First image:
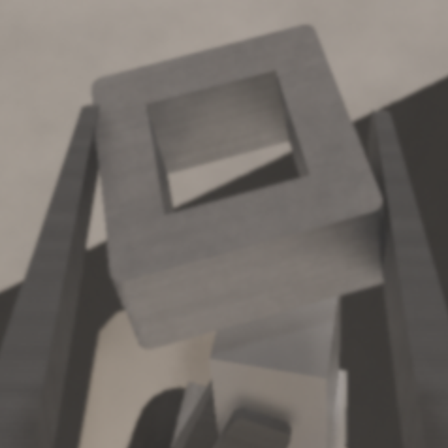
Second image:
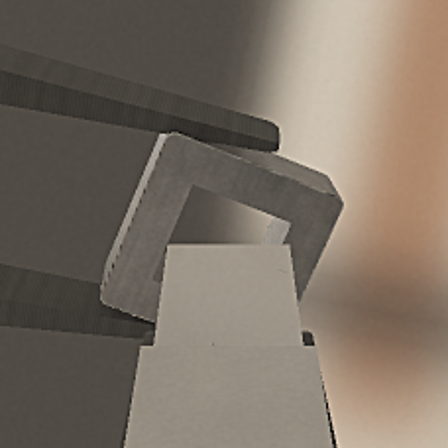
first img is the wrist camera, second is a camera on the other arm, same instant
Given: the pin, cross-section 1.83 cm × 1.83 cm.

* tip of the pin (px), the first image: [277, 314]
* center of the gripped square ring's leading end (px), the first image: [241, 209]
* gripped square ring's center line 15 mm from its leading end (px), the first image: [225, 142]
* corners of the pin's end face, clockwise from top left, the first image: [233, 256], [340, 272], [326, 378], [209, 358]
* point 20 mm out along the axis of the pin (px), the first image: [274, 236]
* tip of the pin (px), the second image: [228, 299]
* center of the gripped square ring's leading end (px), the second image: [221, 251]
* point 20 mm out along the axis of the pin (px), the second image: [228, 245]
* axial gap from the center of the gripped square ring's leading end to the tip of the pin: 27.0 mm
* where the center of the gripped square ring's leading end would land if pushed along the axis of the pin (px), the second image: [220, 325]
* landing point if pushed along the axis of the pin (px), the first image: [249, 317]
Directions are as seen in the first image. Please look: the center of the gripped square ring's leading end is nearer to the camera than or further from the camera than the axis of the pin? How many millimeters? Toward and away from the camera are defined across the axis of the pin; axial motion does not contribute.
nearer, 0.2 mm
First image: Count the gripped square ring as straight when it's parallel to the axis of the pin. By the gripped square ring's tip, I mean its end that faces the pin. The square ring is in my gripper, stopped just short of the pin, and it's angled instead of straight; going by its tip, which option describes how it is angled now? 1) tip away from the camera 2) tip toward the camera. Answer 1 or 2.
1
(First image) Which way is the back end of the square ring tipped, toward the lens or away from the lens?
Toward the lens
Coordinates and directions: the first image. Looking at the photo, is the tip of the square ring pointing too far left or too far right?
It's pointing too far right.
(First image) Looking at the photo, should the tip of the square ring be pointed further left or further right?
It should be pointed further left.
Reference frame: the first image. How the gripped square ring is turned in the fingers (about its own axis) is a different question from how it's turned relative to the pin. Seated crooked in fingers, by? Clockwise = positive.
-12°
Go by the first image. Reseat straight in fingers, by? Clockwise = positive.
+12°
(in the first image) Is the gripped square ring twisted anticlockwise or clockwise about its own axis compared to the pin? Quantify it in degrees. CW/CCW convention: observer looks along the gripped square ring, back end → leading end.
anticlockwise, 23°
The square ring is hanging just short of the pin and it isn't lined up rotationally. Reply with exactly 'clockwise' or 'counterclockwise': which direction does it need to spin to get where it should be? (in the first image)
clockwise
